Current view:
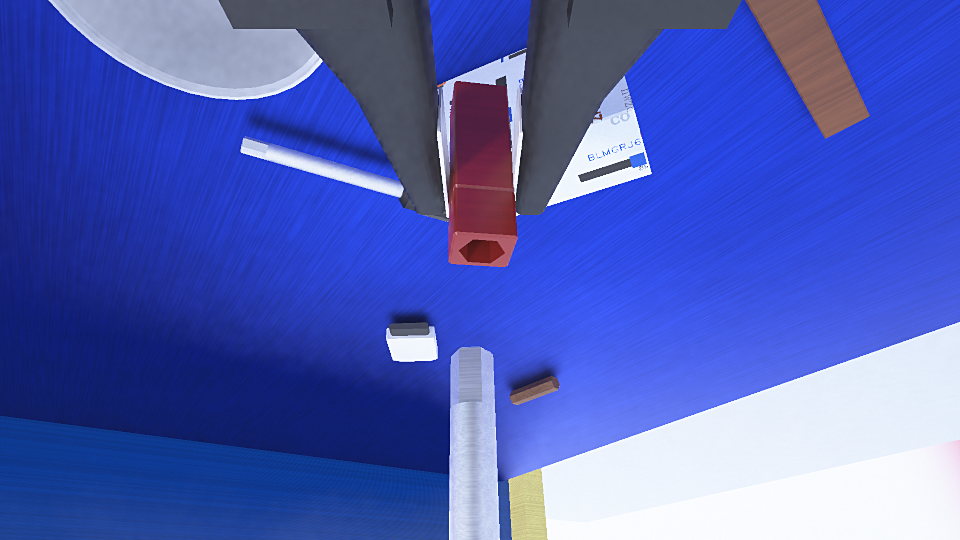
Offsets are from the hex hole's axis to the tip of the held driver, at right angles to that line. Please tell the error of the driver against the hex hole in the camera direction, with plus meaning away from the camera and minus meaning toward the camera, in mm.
+10.0 mm

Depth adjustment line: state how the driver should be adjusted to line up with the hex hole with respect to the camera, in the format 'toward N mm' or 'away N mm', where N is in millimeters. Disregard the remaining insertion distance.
toward 10.0 mm

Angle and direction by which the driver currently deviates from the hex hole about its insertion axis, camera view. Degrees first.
13° counterclockwise

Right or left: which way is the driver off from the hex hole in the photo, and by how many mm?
Left, 2.2 mm
